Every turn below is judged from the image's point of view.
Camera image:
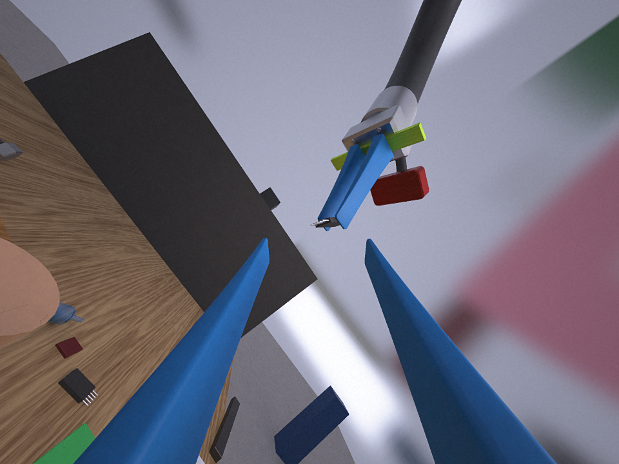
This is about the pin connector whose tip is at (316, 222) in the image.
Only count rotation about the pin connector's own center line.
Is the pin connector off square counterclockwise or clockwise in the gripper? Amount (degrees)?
9 degrees counterclockwise
